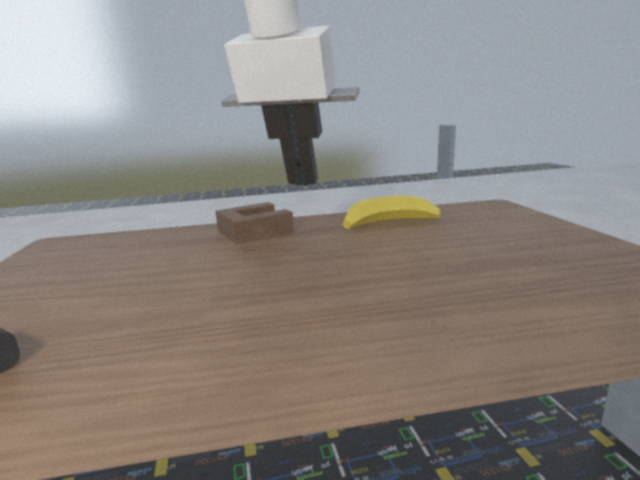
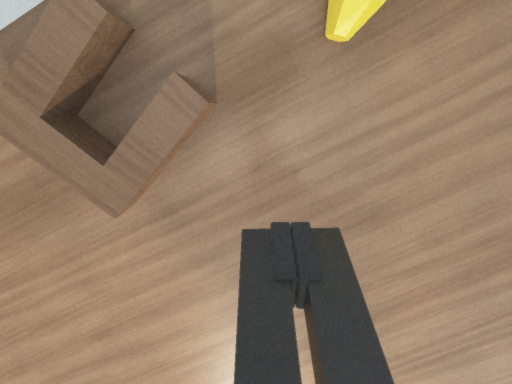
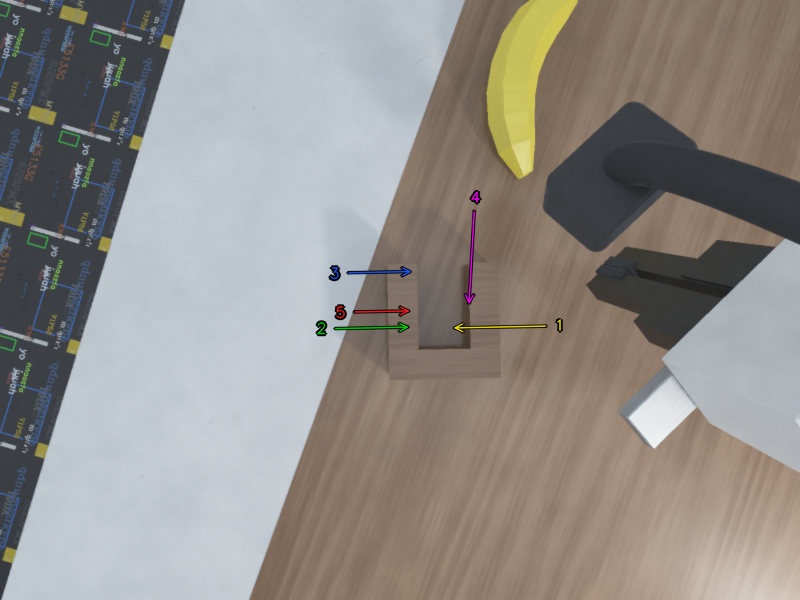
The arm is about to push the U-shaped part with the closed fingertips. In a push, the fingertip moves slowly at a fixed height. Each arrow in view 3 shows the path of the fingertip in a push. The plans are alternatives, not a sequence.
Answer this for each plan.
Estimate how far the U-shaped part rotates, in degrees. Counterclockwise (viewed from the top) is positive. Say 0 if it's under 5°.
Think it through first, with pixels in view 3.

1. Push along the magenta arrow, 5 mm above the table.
Center of mass: [442, 328]
Path: [474, 211] to [469, 302]
Looking along the push, its line passes 18 mm left of the center of mass.
Pushing on the left turns it clockwise.
Answer: -24

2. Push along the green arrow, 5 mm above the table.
Center of mass: [442, 328]
Path: [335, 328] to [407, 327]
Looking along the push, its line passes 1 mm left of the center of mass.
That leaves almost no lever to turn it.
Answer: 0
